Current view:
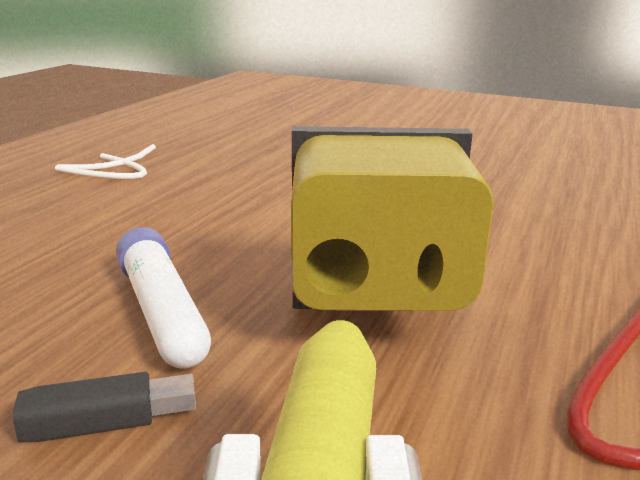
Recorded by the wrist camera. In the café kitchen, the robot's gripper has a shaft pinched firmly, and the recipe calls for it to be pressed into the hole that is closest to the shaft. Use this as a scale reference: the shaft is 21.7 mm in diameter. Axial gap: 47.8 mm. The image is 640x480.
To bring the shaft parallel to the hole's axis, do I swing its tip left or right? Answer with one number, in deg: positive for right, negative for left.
-8
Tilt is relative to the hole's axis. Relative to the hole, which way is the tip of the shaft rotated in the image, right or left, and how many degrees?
Right, 8 degrees
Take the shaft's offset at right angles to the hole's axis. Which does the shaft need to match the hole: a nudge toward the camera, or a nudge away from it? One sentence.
It needs a nudge away from the camera.
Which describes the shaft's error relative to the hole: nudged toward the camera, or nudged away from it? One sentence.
It's nudged toward the camera.
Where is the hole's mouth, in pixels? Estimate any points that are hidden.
(337, 267)
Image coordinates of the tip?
(341, 338)
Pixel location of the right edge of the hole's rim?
(368, 265)
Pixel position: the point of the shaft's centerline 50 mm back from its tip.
(316, 465)
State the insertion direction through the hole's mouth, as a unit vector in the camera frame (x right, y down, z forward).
[-0.01, -0.41, 0.91]
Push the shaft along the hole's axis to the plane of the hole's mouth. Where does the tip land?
(337, 264)
